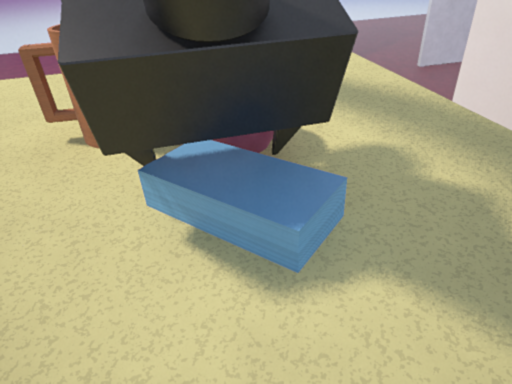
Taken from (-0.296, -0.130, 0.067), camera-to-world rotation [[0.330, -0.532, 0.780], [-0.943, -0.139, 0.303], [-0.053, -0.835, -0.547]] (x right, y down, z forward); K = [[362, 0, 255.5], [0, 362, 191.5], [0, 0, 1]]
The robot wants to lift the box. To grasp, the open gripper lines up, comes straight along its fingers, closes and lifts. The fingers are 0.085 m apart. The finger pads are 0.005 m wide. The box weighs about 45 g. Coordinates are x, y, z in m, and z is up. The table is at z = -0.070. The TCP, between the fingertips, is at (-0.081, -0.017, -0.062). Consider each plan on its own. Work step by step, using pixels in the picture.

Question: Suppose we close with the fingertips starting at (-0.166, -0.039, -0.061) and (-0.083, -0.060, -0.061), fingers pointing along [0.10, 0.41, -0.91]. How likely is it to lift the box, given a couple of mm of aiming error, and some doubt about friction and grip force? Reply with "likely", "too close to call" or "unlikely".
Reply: Open fingertips: (190, 236) and (271, 169)
Their height above the table: 0.009 m
Way in: clear.
The fingers overlap it by 0.022 m from their tips.
Width at the pads: 0.055 m
Once gripped, the pads press on it head-on.
Weight: about 45 g
Center of mass: (239, 192)
The pads can hold that.
Answer: likely

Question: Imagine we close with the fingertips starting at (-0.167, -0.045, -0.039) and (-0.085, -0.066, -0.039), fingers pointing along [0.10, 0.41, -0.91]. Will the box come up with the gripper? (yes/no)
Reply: Open fingertips: (193, 207) and (278, 142)
Their height above the table: 0.031 m
Way in: clear.
Between the pads: nothing. They close 0.003 m short of it.
Answer: no

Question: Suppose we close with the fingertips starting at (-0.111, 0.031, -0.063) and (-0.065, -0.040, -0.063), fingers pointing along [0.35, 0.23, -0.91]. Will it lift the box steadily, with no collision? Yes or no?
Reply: Open fingertips: (140, 174) and (253, 156)
Their height above the table: 0.007 m
Way in: clear.
The fingers overlap it by 0.023 m from their tips.
They meet a corner or a slope.
That's too steep for friction to hold.
Answer: No

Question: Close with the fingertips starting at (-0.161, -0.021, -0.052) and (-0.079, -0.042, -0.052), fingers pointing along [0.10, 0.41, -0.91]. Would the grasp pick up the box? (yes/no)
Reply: Open fingertips: (163, 214) and (249, 152)
Their height above the table: 0.018 m
Way in: clear.
The fingers overlap it by 0.012 m from their tips.
Width at the pads: 0.055 m
Once gripped, the pads press on it head-on.
Weight: about 45 g
Center of mass: (239, 192)
The pads can hold that.
Answer: yes
